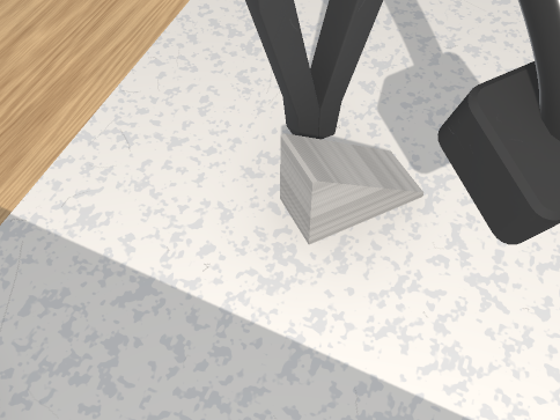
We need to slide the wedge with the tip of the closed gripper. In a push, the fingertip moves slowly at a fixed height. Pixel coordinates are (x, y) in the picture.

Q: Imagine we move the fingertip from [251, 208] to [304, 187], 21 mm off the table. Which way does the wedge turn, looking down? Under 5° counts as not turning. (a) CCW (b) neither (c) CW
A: b
